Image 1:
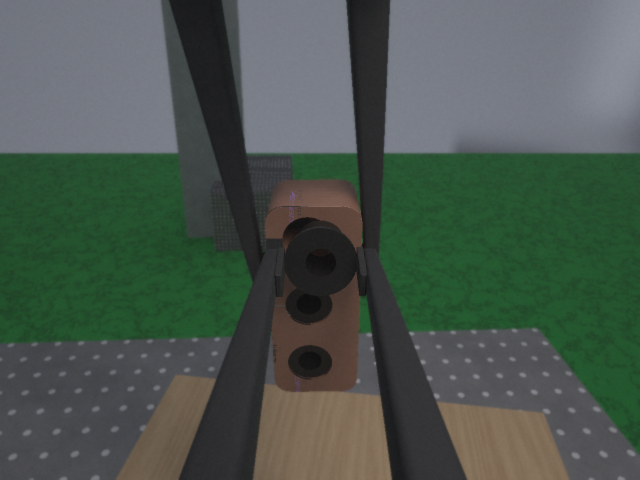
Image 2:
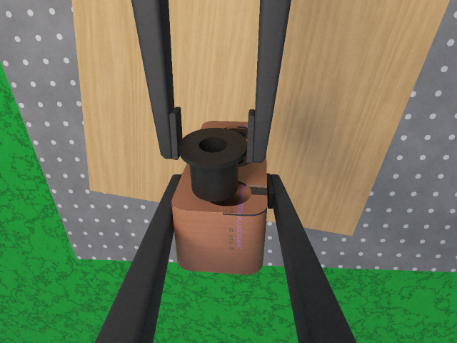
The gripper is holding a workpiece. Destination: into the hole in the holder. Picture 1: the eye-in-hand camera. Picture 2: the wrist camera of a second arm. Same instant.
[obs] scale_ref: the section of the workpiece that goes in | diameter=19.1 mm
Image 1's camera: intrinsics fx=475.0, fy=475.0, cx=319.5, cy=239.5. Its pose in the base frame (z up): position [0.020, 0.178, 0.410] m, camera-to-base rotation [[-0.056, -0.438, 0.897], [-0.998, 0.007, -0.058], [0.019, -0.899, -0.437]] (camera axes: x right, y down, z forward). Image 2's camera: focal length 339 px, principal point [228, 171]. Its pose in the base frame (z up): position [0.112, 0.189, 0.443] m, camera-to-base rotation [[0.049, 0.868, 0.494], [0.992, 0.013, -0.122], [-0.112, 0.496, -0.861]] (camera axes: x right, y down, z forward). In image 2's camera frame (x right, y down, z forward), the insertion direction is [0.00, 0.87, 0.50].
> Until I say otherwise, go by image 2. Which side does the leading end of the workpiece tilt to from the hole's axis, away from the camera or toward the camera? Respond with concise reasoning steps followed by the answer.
Leading end at [214, 186]
20 mm back along its center line: [213, 144]
If it were straight, that would be at [214, 141]
The difference has a component of 2.7 px toward the camera
At about 1.12 px/mm, that's 2.7 / 1.12 = 2.4 mm
Its rear end leans asin(2.4 / 20) = 7° that way, so its leading end points away from the camera
Answer: away
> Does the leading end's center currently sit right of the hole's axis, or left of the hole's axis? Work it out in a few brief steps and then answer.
Leading end at [214, 186], hole at [227, 192]
Gap along the axis ≈ 2.4 mm
Pushed straight in, it lands at [215, 191]
Its miss has a component of 12.2 px left
Scale that way ≈ 2.42 px/mm
Offset = 12.2 / 2.42 = 5.0 mm
Answer: left
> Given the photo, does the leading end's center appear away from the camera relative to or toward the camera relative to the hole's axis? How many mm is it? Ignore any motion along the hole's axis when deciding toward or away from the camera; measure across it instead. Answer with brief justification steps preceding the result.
Image 2: leading end at [214, 186], hole at [227, 192]
Image 1: leading end at [320, 243], hole at [307, 240]
Let g be the gap along the axis, d the offset away from image 2's camera, and s the offset to the right in image 2
s ≈ -5.0 mm
In image 2 it looks 2.4 mm out along the axis: 0.84 g + 0.55 d + 0.01 s = 2.4
In image 1 it looks 1.0 mm out along the axis: 0.44 g + 0.88 d + 0.15 s = 1.0
Solving: g = 2.4 mm, d = 0.8 mm
Answer: away, 0.8 mm
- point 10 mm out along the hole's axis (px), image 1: [306, 252]
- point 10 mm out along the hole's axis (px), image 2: [227, 171]
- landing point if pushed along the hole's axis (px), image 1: [320, 240]
